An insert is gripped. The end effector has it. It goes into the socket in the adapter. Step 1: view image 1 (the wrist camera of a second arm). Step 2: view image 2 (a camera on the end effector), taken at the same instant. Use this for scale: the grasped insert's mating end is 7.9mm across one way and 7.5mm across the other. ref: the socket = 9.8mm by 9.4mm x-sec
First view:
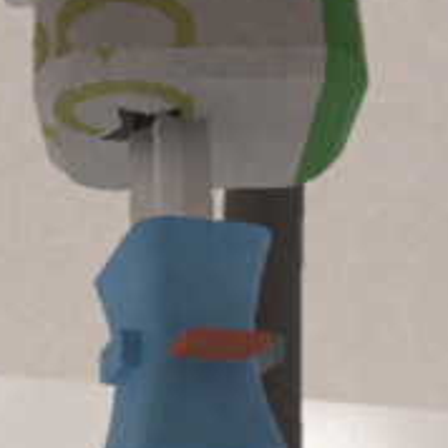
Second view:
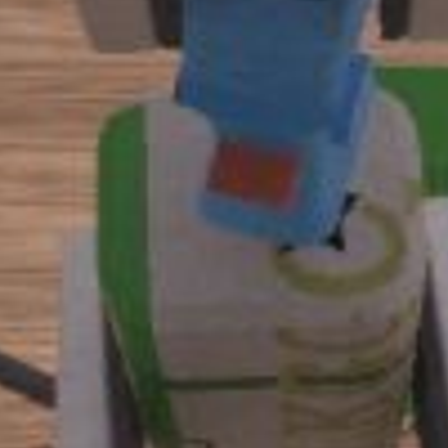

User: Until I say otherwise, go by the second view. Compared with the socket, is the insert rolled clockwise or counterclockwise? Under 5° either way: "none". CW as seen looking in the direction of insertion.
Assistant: clockwise
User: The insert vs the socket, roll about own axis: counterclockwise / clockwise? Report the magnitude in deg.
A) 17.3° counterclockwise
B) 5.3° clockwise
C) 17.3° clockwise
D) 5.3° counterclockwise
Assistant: C
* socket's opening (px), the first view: (151, 130)
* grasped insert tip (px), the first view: (172, 130)
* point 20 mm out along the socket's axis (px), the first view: (157, 331)
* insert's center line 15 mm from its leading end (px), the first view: (178, 278)
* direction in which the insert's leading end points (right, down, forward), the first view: [-0.05, -0.93, 0.36]
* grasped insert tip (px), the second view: (289, 213)
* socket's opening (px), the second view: (311, 213)
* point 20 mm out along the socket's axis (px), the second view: (309, 100)
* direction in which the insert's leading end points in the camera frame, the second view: [0.00, 0.28, 0.96]
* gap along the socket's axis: 0.2 mm
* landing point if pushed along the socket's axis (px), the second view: (289, 214)
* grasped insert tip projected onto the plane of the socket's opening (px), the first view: (172, 129)
